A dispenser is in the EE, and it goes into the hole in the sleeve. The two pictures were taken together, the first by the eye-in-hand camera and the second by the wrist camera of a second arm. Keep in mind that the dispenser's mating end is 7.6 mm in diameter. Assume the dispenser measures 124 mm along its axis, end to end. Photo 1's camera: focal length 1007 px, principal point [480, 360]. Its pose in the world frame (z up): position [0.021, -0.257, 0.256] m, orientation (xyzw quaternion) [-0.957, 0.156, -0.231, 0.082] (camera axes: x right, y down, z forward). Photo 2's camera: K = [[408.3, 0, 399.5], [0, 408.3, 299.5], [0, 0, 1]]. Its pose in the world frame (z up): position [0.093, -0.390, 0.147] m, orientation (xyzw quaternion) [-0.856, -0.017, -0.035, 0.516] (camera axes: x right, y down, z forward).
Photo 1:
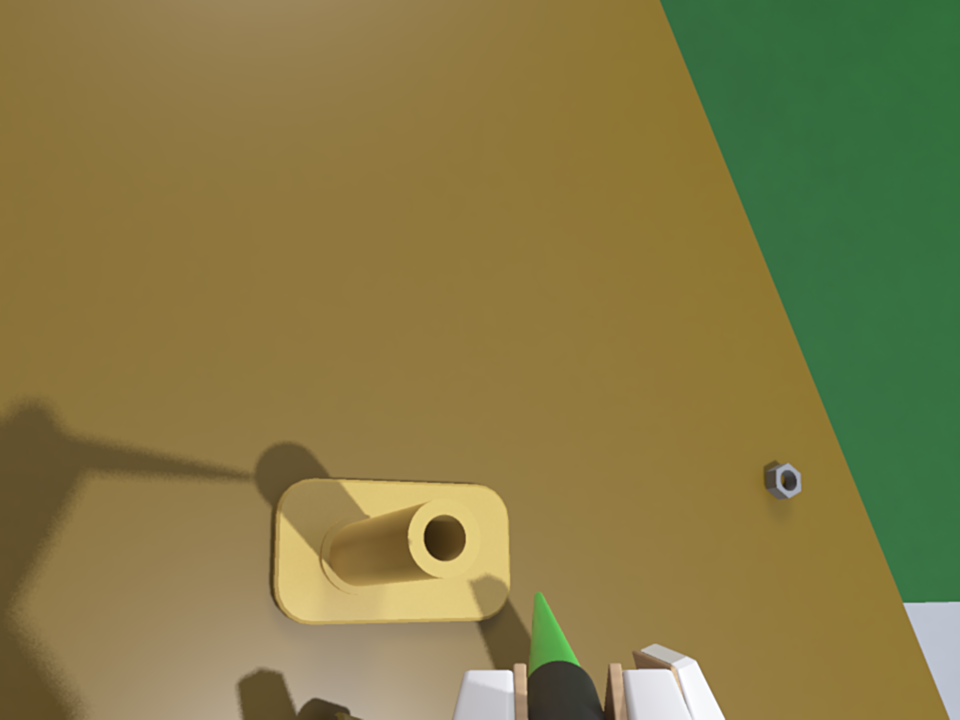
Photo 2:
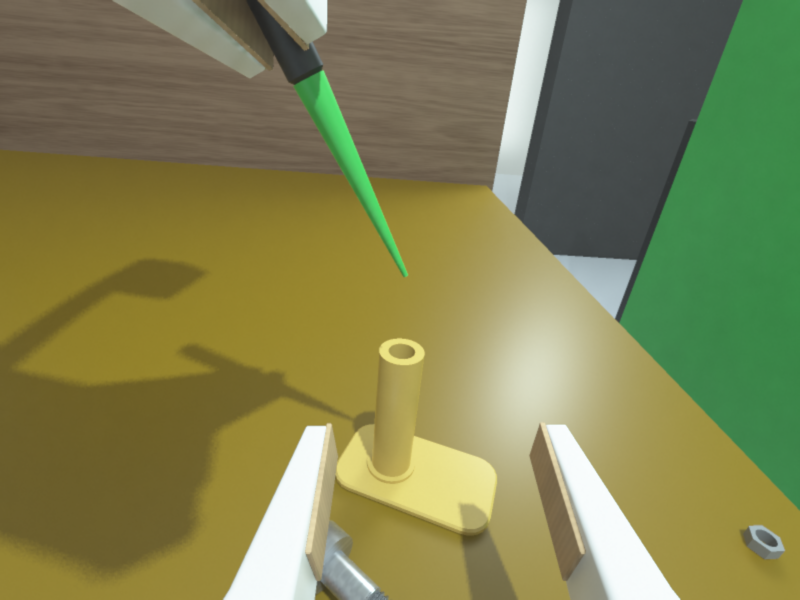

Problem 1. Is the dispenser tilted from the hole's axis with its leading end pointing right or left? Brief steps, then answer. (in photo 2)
Leading end at [405, 275]
50 mm back along its center line: [317, 97]
If it were straight, that would be at [423, 76]
The difference has a component of 103.0 px left
At about 4.39 px/mm, that's 103.0 / 4.39 = 23.5 mm
Its back end leans asin(23.5 / 50) = 28° that way, so its leading end points right
Answer: right
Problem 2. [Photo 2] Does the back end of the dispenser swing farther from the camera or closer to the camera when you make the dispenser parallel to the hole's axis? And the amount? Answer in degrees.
6° farther
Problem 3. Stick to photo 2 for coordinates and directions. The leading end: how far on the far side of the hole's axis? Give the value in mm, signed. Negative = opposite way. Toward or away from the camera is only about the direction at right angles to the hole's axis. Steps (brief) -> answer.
Photo 2: leading end at [405, 275], hole at [401, 351]
Photo 1: leading end at [538, 596], hole at [444, 537]
Let g be the gap along the axis, d the offset away from photo 2's camera, and s the offset to the right in photo 2
s ≈ -1.1 mm
In photo 2 it looks 21.4 mm out along the axis: 0.82 g + 0.57 d = 21.4
In photo 1 it looks 12.7 mm across the axis (down is positive): -0.99 d - 0.11 s = 12.7
Solving: g = 34.9 mm, d = -12.7 mm
Answer: -12.7
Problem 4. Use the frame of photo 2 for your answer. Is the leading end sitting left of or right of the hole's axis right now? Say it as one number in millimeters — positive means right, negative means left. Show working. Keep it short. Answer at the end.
Leading end at [405, 275], hole at [401, 351]
Gap along the axis ≈ 34.9 mm
Pushed straight in, it lands at [396, 373]
Its miss has a component of 3.3 px left
Scale that way ≈ 2.95 px/mm
Offset = 3.3 / 2.95 = 1.1 mm
Answer: -1.1
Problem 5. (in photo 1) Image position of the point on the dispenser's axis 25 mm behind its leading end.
[546, 632]
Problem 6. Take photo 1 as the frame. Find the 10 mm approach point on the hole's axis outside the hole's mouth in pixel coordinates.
[464, 534]
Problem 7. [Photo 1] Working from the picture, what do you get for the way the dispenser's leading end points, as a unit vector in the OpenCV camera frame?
[0.01, 0.02, 1.00]
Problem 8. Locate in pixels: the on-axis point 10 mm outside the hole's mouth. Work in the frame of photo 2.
[404, 327]
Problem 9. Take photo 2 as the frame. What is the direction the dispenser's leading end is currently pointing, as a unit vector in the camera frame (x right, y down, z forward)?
[0.40, 0.78, 0.48]
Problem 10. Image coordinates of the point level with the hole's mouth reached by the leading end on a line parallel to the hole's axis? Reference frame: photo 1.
[457, 600]
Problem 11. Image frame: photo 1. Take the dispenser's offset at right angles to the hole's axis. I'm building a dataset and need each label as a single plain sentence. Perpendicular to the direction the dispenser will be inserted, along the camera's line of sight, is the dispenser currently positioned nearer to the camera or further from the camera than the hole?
It is positioned further from the camera.
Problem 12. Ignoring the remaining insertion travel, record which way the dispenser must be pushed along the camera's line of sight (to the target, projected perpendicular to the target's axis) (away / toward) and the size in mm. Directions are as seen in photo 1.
Toward, 1.3 mm
